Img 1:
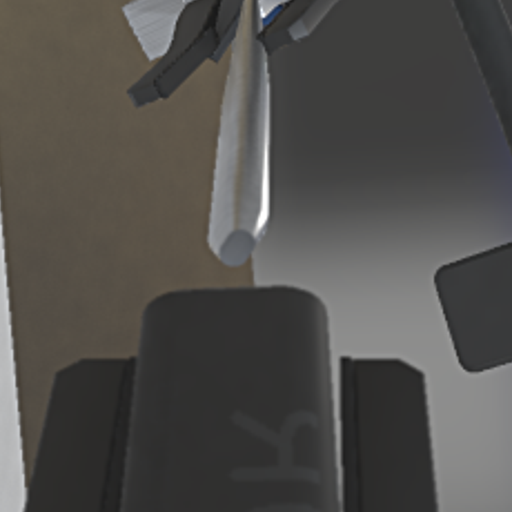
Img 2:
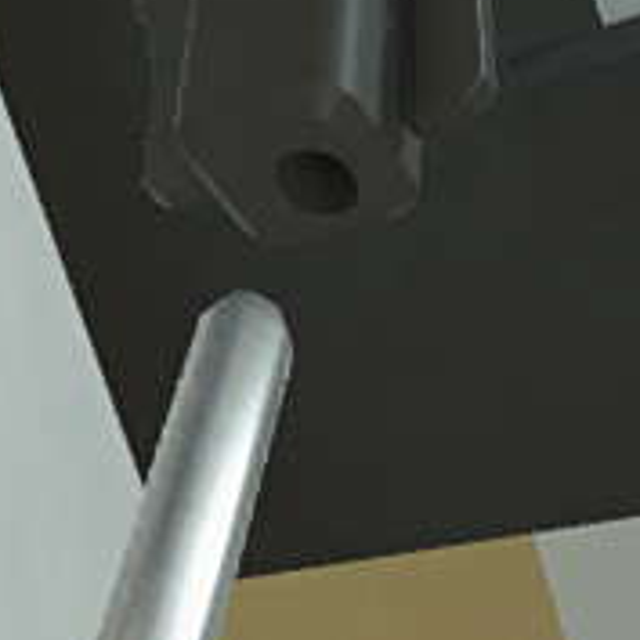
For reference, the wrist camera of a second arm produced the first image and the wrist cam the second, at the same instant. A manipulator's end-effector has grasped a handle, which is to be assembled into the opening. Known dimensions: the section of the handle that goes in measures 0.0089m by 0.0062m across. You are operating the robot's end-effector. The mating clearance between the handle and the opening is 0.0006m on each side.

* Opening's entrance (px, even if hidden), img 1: (256, 337)
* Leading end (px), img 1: (237, 248)
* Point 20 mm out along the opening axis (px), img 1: (256, 203)
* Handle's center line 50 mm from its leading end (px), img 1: (246, 83)
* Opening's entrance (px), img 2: (316, 183)
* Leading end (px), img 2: (254, 310)
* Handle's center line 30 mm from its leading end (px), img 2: (180, 560)
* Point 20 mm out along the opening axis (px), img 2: (304, 355)
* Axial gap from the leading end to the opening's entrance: 18 mm
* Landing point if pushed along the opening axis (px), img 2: (268, 158)
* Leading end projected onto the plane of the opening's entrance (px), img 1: (234, 371)
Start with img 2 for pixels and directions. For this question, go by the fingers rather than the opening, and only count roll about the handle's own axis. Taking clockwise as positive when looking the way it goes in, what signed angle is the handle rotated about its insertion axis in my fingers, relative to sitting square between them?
28°
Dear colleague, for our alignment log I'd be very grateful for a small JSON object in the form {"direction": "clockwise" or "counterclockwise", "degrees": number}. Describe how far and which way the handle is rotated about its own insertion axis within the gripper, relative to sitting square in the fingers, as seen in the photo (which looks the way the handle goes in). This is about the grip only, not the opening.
{"direction": "clockwise", "degrees": 28}
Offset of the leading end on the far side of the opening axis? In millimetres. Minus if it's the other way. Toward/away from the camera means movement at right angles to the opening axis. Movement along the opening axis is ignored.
-3
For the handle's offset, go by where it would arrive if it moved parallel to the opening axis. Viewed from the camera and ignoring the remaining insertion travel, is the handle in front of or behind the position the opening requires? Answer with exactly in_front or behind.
in_front
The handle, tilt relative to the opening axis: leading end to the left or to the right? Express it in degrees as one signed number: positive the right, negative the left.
7
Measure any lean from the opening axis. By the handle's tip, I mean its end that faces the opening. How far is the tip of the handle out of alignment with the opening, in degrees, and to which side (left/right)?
7 degrees, right
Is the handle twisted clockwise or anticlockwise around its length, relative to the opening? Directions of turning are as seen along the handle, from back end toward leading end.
Anticlockwise
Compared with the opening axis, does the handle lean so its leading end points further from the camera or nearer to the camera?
Further
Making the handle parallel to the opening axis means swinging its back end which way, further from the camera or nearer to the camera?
Further
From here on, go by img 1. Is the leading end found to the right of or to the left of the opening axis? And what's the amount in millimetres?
Left, 2 mm
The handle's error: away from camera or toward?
Away from the camera.
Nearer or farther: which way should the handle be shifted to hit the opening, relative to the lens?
Nearer
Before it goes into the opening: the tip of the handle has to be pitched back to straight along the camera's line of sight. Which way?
Away from the lens
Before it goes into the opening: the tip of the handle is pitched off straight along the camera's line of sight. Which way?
Toward the lens
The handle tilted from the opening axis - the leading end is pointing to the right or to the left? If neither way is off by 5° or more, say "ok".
ok
